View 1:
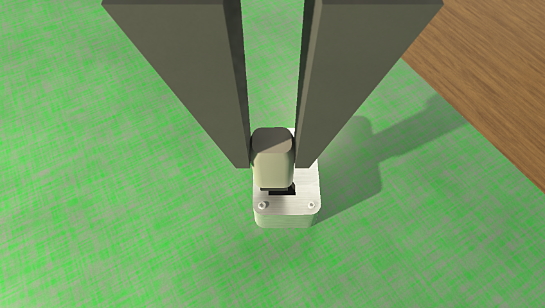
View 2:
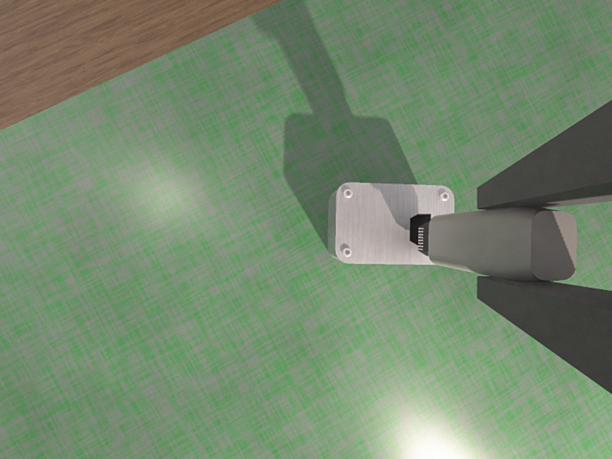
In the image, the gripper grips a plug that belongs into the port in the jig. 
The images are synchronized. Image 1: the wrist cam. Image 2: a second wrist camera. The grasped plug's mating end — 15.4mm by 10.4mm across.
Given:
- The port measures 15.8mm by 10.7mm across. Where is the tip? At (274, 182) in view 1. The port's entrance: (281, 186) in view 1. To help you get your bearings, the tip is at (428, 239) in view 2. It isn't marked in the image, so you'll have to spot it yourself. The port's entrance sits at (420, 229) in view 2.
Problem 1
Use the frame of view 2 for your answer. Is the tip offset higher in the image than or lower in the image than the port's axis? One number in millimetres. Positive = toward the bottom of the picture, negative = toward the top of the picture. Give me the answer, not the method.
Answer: 4.5
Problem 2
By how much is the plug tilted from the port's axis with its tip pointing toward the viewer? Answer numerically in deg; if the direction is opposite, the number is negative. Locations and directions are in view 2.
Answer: 3
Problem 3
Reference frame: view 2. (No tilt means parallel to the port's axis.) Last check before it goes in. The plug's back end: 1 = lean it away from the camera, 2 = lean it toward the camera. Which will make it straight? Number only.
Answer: 2
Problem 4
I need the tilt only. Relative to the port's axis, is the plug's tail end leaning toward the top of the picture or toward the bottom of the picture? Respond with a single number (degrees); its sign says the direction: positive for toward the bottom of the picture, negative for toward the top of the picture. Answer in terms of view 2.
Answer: 1
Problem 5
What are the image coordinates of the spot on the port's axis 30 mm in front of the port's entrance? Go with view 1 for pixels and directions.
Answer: (282, 162)
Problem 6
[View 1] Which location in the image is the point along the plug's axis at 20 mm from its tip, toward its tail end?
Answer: (273, 168)
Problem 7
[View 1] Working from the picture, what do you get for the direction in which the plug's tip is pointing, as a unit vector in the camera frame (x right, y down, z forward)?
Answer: [0.03, 0.45, 0.89]
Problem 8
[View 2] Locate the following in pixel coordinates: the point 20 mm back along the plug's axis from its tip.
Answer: (461, 240)
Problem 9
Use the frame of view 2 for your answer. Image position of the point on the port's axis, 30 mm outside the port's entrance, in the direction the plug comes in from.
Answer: (465, 227)
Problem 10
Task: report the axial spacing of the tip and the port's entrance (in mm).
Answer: 6.6 mm
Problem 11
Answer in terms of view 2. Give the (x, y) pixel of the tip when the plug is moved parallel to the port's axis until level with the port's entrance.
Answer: (420, 238)
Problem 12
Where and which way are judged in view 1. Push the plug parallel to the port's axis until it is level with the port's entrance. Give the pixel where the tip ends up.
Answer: (274, 187)
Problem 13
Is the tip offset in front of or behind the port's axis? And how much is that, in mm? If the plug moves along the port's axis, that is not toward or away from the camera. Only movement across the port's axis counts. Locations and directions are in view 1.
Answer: in front, 0.2 mm
